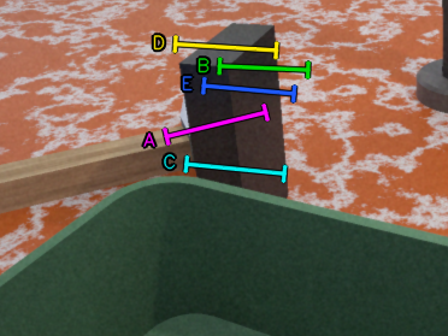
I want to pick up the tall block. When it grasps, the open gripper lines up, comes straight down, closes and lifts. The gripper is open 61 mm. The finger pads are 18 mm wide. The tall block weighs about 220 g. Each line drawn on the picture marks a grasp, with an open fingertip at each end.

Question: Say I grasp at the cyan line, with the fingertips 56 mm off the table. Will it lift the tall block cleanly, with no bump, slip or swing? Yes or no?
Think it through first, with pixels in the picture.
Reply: Open fingertips: (186, 164) and (284, 173)
Way in: clear.
The fingers overlap it by 67 mm from their tips.
Width at the pads: 29 mm
Once gripped, the pads press on it head-on.
Weight: about 220 g
Center of mass: (241, 137), 30 mm horizontally from the middle of where it's gripped
The pads can hold that.
Answer: Yes
